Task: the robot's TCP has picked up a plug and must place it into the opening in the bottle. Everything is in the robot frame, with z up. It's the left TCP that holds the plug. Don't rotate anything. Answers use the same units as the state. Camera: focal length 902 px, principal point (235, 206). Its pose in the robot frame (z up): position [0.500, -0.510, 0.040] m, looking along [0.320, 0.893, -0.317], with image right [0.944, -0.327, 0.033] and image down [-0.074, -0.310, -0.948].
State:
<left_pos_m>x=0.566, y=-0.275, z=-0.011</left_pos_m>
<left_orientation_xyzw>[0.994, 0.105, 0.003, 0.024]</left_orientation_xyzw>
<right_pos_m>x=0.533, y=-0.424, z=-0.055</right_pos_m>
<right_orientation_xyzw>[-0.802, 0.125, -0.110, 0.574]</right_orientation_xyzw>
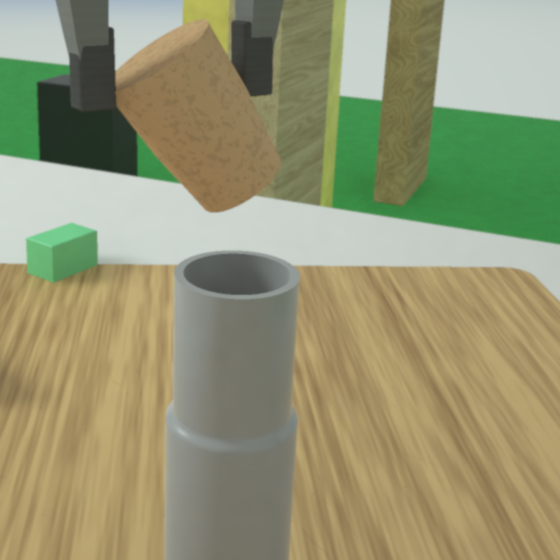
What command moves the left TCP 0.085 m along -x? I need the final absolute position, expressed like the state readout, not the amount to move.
x=0.481, y=-0.275, z=-0.011

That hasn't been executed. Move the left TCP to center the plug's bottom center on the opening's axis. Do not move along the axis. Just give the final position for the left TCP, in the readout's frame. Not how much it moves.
x=0.567, y=-0.272, z=-0.011
